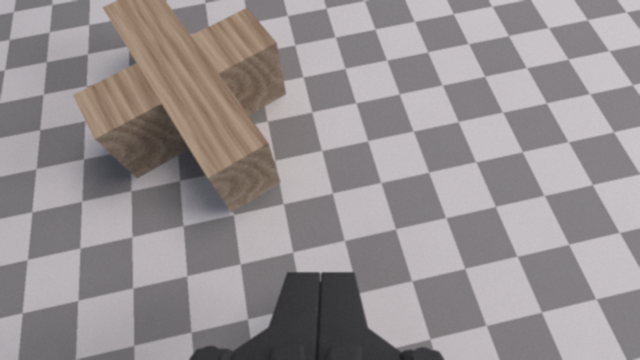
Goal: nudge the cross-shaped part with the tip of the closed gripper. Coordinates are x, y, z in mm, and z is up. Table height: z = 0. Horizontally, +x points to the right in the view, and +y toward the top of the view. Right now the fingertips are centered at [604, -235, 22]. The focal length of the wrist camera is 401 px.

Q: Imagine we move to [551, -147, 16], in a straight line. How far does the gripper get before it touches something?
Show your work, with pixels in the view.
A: Path of the gripper's tip: [321, 288] to [179, 53]
Height above the table: 22 mm to 16 mm
After 36 mm, a finger hits the cross-shaped part at [230, 172].
Answer: About 36 mm

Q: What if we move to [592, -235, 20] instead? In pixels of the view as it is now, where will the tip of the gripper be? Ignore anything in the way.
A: [275, 290]

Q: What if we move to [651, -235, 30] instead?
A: [515, 281]

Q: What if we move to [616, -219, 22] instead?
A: [362, 232]

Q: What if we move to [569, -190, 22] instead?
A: [207, 142]

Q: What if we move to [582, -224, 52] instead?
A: [208, 211]
